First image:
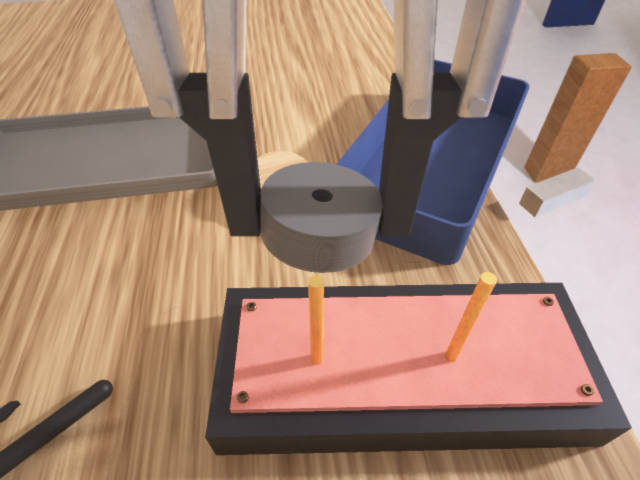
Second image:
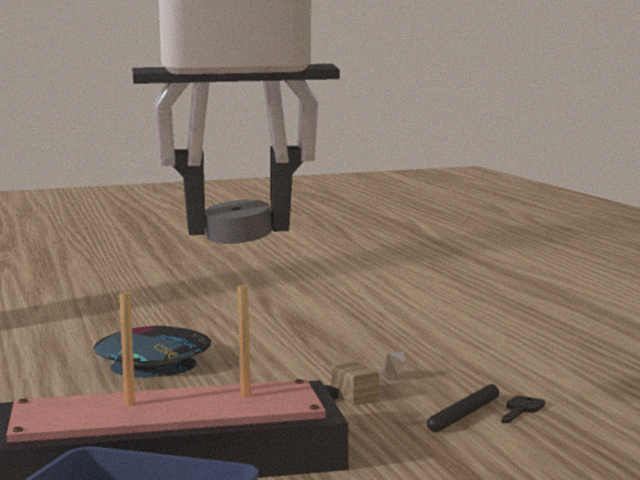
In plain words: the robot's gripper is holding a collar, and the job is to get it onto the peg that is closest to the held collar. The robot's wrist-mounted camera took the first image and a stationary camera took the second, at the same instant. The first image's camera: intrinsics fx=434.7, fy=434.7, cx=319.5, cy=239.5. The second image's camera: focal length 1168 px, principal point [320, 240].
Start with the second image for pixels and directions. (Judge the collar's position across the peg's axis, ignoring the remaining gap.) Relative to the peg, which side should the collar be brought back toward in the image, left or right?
Right
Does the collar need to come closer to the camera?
Yes.
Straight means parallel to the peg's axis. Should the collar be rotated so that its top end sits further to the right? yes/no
yes
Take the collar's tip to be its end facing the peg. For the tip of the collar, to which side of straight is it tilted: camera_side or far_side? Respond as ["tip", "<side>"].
["tip", "far_side"]
